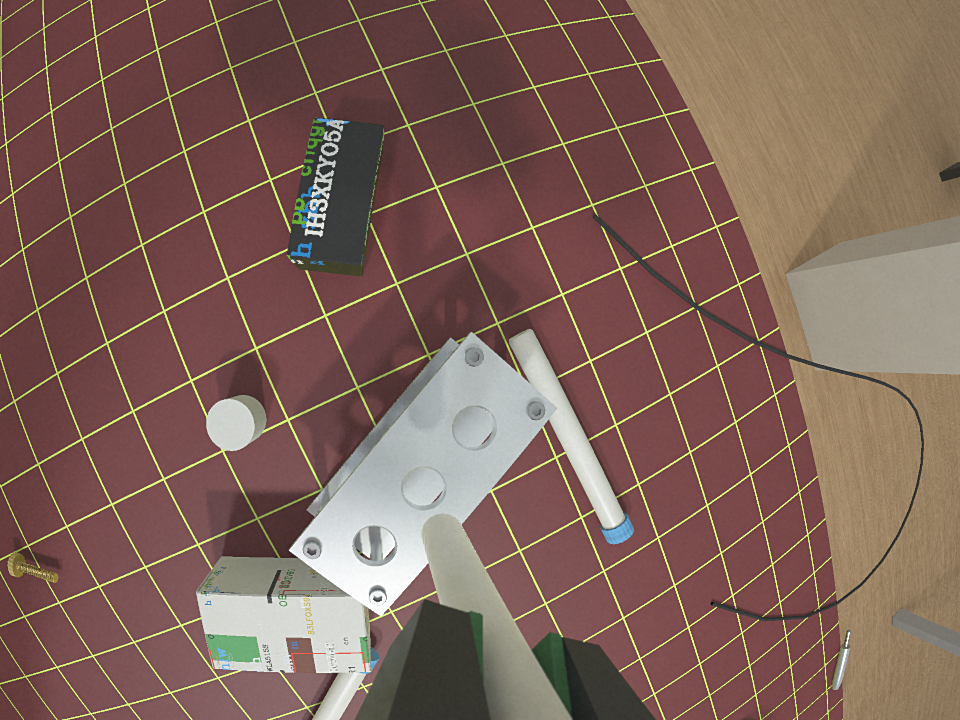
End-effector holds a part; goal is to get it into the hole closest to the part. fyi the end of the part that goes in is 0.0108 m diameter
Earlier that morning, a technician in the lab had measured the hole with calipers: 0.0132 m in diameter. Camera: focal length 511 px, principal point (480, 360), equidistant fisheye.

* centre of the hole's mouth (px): (423, 488)
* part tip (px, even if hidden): (441, 532)
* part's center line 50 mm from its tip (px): (481, 628)
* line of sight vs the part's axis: 21°
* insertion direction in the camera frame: [-0.20, 0.00, 0.98]
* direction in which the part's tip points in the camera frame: [-0.20, 0.00, 0.98]
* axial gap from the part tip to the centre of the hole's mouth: 3.08 cm
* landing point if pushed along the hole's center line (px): (429, 500)
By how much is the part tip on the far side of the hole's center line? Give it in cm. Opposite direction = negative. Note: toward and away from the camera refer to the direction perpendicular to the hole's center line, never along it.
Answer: 0.41
